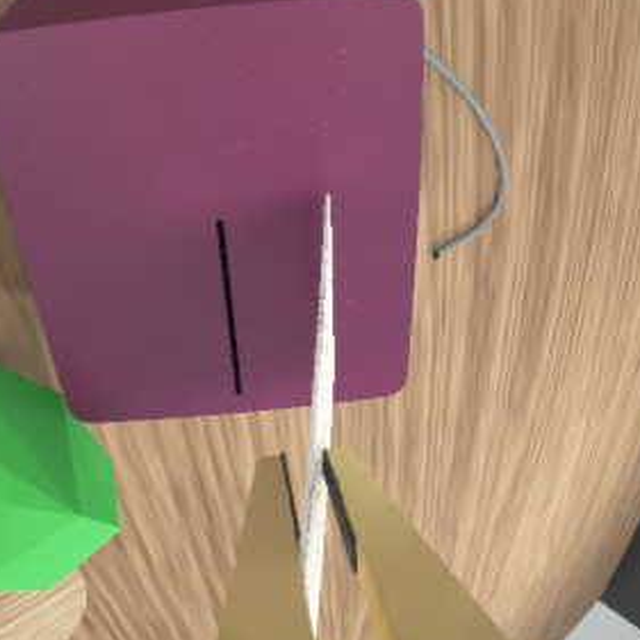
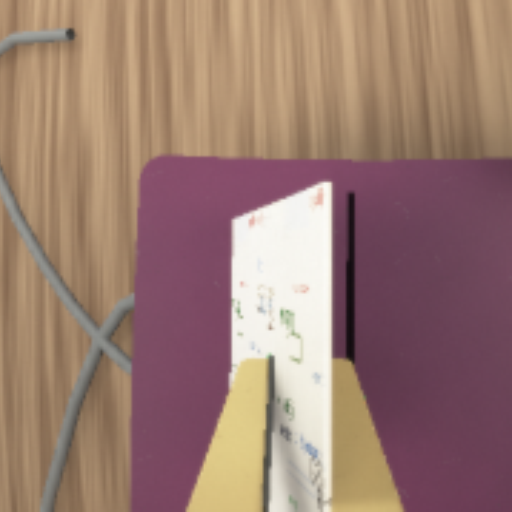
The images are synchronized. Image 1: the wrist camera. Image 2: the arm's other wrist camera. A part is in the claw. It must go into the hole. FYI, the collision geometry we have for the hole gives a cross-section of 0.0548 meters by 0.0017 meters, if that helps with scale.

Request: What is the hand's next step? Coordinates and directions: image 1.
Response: Swing the part's back end 10° right, pivoting on its leading end. Move the part 24.4 mm left and 4.3 mm away from the camera. Then guide it straight in.
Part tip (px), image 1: (330, 292)
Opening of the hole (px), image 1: (230, 315)
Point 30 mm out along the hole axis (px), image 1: (236, 404)
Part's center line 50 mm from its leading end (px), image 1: (320, 460)
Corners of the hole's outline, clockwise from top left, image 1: (216, 222), (223, 221), (242, 392), (235, 393)
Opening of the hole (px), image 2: (350, 318)
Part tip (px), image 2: (233, 345)
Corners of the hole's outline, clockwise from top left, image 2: (347, 195), (355, 195), (353, 438), (345, 438)
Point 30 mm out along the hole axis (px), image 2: (361, 328)
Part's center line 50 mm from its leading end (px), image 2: (275, 369)
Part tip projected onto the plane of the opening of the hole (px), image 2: (233, 344)
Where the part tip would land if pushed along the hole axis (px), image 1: (328, 285)
